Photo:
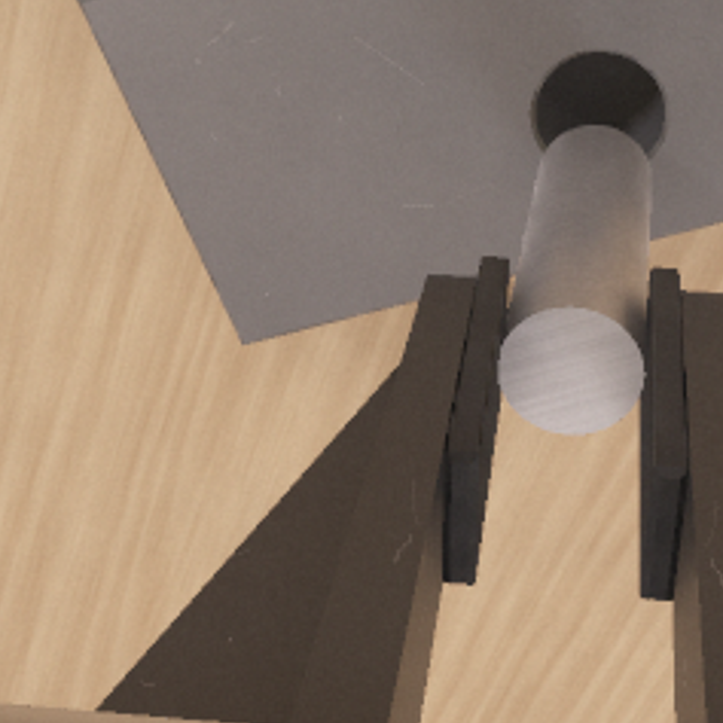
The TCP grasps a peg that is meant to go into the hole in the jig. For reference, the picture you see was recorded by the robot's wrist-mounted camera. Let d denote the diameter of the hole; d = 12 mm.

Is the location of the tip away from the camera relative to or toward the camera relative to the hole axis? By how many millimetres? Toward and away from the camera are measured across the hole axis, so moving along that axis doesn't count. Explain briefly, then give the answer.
Tip at (594, 178), hole at (599, 116)
Gap along the axis ≈ 4.8 mm
Pushed straight in, it lands at (596, 157)
Its miss has a component of 41.8 px away from the camera
Scale that way ≈ 10.0 px/mm
Offset = 41.8 / 10.0 = 4.2 mm
Answer: away, 4.2 mm
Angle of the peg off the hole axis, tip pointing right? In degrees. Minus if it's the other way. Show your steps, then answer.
Tip at (594, 178)
30 mm back along its center line: (574, 335)
If it were straight, that would be at (581, 347)
The difference has a component of 7.5 px left
At about 13.62 px/mm, that's 7.5 / 13.62 = 0.6 mm
Its back end leans asin(0.6 / 30) = 1° that way, so its tip points right
Answer: 1
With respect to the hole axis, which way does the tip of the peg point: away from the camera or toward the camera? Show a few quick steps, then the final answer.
If it were straight, the peg would be seen about 24° from end-on
It's seen about 23° from end-on
Its back end leans 24 - 23 = 1° toward the camera, so its tip points away from the camera
Answer: away
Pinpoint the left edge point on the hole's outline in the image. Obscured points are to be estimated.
(534, 112)
